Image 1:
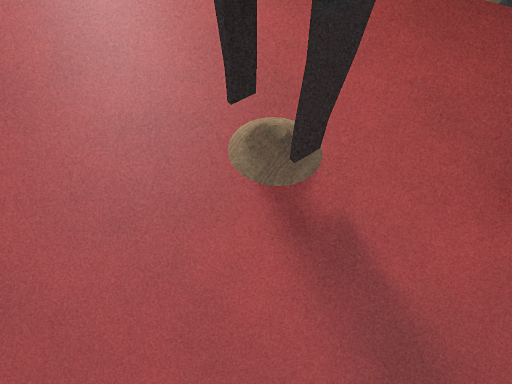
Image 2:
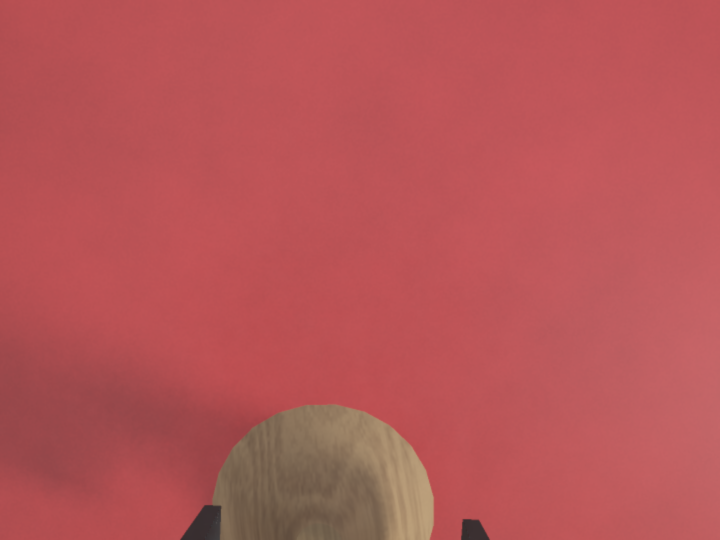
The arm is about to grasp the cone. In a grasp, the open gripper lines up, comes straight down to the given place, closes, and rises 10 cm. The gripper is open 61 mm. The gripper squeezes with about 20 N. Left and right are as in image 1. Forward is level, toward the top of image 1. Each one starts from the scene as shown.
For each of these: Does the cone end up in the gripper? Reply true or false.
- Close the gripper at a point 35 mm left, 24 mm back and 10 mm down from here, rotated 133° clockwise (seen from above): false
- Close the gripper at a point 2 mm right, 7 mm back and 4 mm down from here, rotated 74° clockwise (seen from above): false
